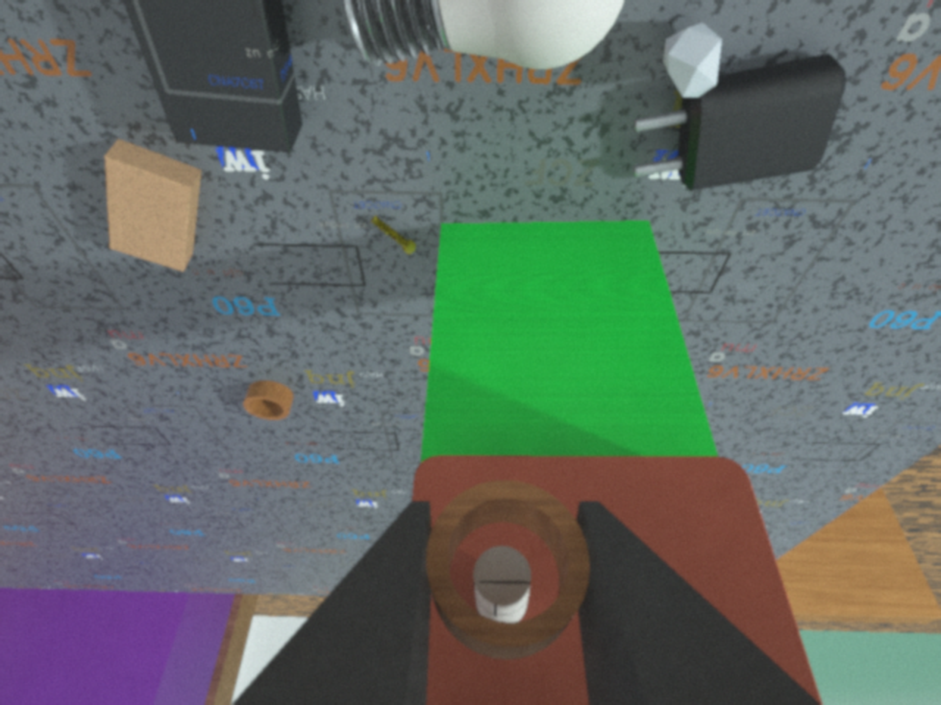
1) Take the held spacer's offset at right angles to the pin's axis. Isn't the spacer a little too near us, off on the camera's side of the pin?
Yes
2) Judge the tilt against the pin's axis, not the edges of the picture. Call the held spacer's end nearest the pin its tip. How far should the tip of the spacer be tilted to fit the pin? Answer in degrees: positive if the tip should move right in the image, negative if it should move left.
+2°
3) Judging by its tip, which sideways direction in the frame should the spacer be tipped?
Right
